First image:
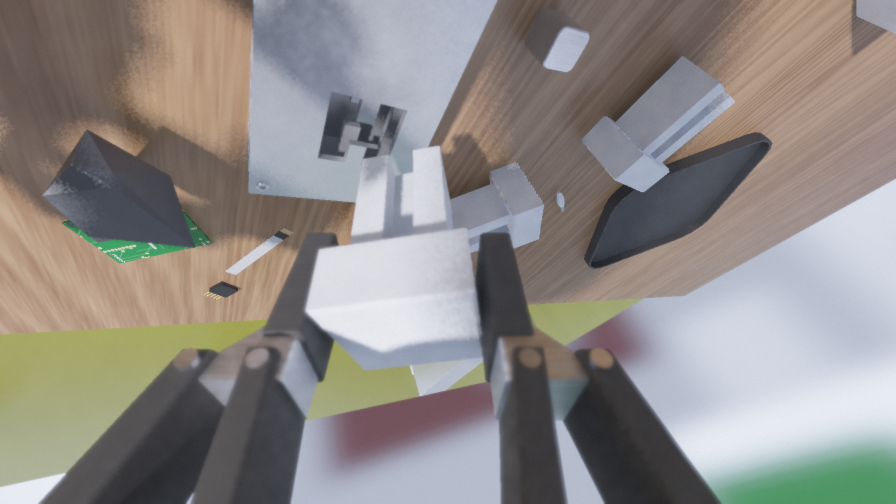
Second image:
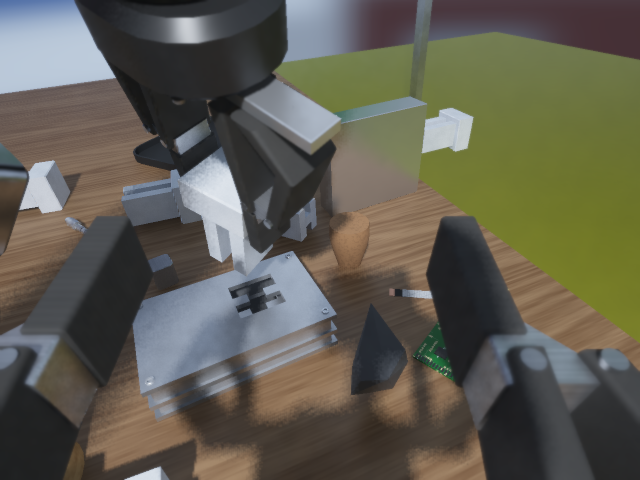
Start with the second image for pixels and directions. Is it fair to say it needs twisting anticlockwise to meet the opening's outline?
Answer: No
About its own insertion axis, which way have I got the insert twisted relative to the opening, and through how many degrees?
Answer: Counterclockwise, through 34 degrees.
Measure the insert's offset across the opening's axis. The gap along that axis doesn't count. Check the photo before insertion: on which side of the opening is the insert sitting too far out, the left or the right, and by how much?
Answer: The left, 3.2 mm
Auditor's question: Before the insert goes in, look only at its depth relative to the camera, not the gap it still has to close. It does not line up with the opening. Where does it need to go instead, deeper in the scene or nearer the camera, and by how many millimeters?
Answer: Nearer the camera, 14.3 mm
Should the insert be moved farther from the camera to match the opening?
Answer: No
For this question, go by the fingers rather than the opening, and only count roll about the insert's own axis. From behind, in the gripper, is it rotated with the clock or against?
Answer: against
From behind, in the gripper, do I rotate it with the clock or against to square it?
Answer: with
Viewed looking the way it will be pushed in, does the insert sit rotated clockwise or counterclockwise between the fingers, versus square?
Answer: counterclockwise
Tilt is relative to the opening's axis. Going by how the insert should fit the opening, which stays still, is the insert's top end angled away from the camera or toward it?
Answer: The top end is angled 15 degrees toward the camera.
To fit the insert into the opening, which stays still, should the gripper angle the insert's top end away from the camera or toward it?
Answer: Angle the top end 15 degrees away from the camera.
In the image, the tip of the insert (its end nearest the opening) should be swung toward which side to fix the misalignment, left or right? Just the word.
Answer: right
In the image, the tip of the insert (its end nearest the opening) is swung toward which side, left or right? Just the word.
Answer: left
